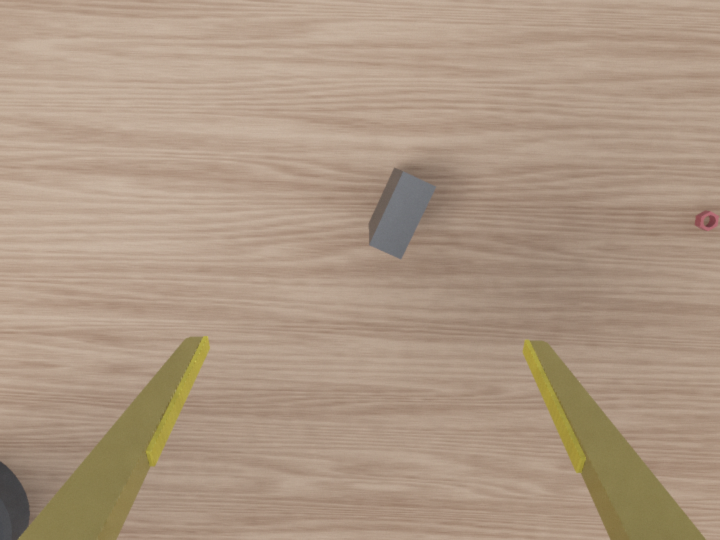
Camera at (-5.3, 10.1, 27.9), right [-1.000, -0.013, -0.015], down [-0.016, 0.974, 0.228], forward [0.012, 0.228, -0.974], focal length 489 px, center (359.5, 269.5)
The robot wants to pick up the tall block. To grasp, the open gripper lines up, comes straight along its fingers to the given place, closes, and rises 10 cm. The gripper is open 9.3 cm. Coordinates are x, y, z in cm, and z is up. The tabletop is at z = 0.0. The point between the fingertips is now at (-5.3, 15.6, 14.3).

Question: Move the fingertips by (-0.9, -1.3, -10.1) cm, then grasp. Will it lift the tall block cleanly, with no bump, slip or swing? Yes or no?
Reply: No
